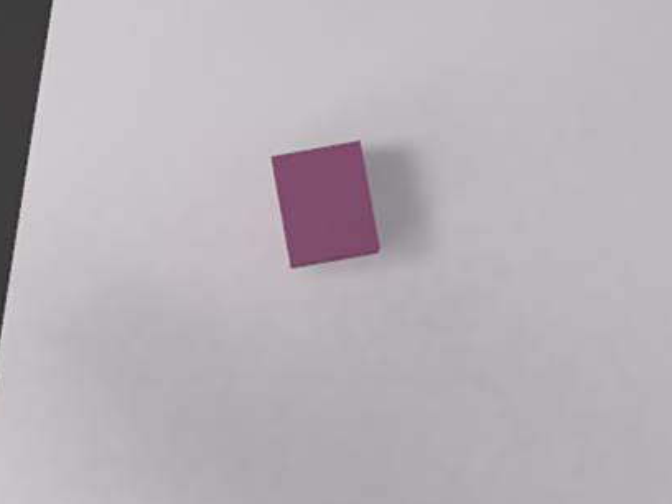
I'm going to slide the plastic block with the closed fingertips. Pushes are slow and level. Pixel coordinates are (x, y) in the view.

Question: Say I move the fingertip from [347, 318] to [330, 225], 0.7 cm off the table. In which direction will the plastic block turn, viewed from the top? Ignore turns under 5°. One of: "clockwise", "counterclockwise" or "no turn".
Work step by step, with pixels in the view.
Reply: In the view, it goes mostly up.
The center of mass is at [325, 205].
The push's line passes through the center of mass.
Pushing up, through the center of mass, slides it with almost no turn.
Answer: no turn
